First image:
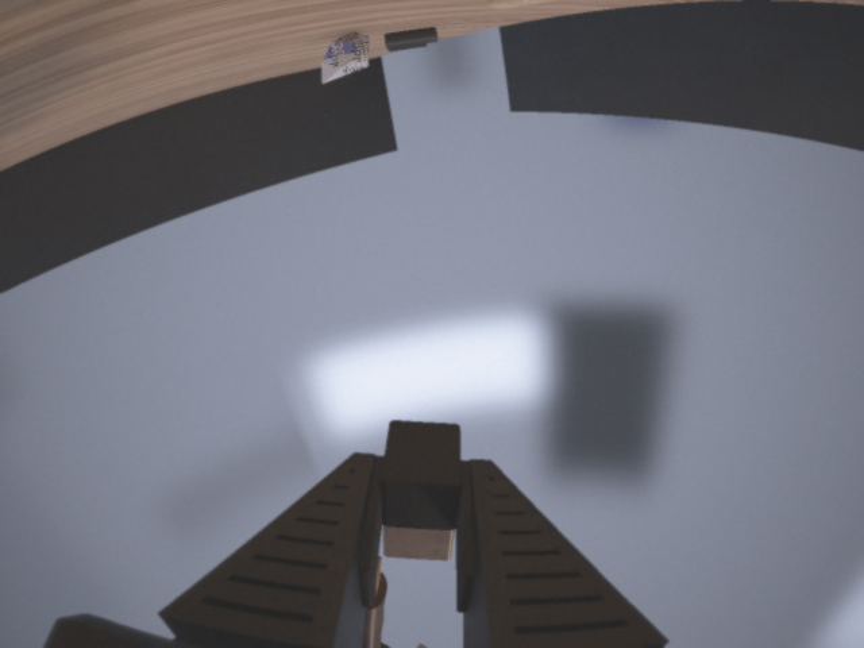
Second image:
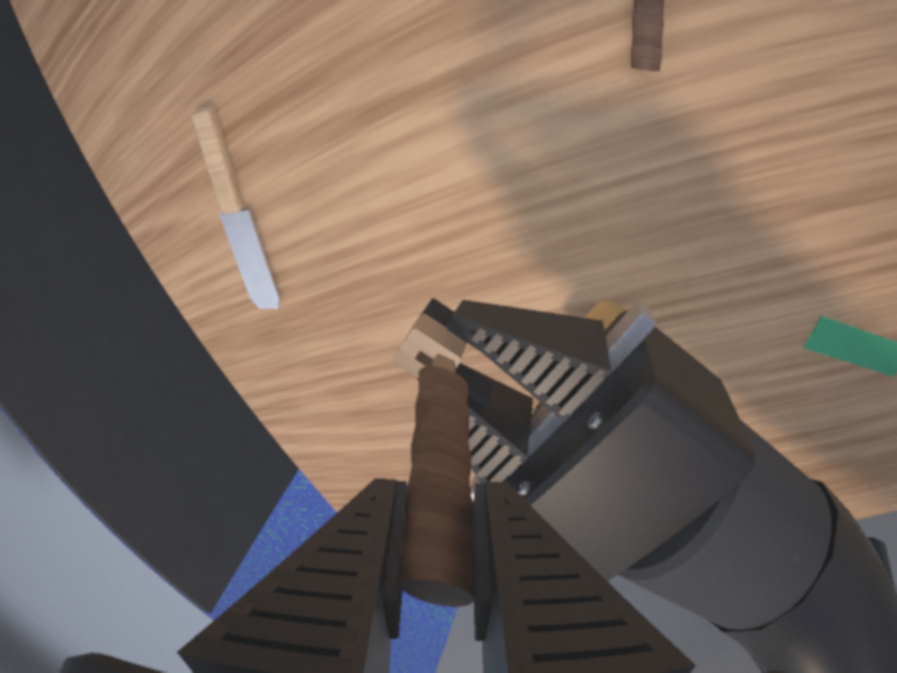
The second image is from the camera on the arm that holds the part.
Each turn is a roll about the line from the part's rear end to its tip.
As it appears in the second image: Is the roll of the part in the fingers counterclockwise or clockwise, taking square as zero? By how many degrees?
Clockwise, 26°
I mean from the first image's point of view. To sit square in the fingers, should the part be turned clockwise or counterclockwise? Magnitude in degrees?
Clockwise, 26°
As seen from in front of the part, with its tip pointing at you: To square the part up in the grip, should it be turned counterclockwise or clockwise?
Clockwise
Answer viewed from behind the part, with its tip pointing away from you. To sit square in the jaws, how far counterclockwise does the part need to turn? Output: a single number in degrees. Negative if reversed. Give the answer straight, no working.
26
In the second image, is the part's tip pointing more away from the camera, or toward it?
Away
